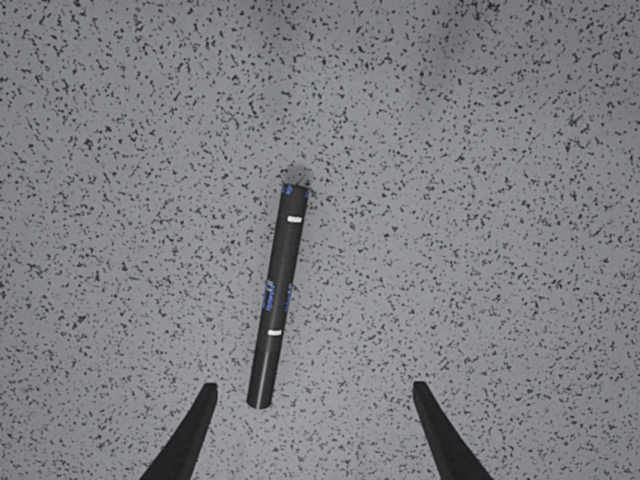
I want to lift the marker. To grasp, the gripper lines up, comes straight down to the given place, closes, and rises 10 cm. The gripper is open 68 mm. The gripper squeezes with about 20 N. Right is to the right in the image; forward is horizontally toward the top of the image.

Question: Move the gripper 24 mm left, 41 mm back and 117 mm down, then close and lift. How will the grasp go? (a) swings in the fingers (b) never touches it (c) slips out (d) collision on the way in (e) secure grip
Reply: e

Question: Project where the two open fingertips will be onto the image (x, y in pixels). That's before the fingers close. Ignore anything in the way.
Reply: (222, 344) and (330, 344)

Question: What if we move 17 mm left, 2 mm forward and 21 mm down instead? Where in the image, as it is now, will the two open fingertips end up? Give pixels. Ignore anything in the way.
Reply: (184, 356) and (357, 355)

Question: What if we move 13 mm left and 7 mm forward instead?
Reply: (179, 373) and (376, 372)

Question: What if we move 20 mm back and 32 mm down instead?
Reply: (235, 391) and (394, 390)

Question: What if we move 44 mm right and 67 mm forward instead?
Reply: (347, 198) and (562, 197)
